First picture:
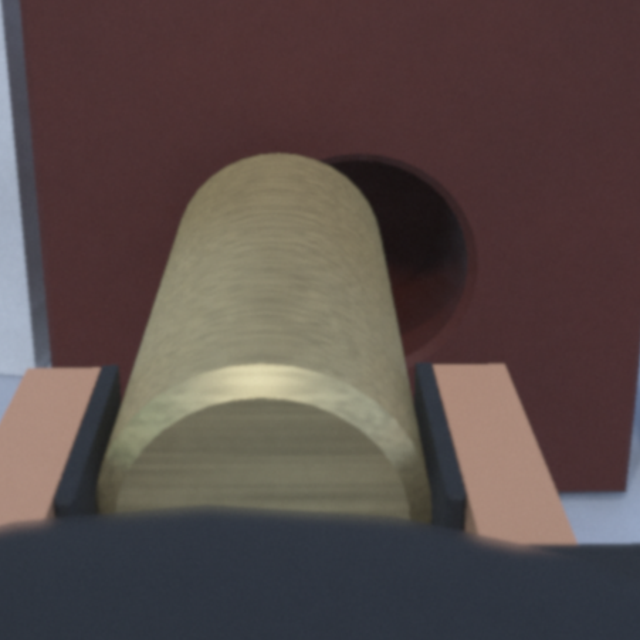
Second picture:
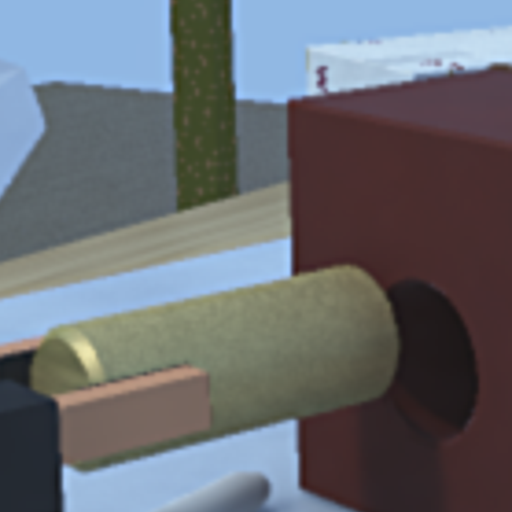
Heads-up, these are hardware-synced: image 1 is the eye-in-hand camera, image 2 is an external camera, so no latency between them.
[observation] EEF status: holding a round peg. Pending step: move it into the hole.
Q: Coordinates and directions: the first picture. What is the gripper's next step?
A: Move the round peg 0.011 m right and 0.007 m to the far side. Then slide it straight in.
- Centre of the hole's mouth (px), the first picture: [357, 270]
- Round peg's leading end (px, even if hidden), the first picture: [279, 247]
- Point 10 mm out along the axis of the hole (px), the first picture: [361, 295]
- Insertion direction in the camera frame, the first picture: [-0.03, -0.34, 0.94]
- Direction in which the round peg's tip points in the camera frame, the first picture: [-0.02, -0.34, 0.94]
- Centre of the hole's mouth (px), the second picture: [422, 363]
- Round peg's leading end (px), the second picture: [363, 331]
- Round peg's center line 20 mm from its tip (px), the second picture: [285, 349]
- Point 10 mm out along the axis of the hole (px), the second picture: [385, 373]
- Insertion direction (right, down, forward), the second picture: [0.73, -0.11, 0.67]
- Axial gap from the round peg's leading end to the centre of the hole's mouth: 0.007 m
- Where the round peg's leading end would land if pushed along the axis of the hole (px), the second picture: [387, 325]
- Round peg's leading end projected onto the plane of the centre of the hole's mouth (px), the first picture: [280, 233]

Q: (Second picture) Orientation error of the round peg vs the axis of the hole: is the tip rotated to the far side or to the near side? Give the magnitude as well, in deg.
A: 0°
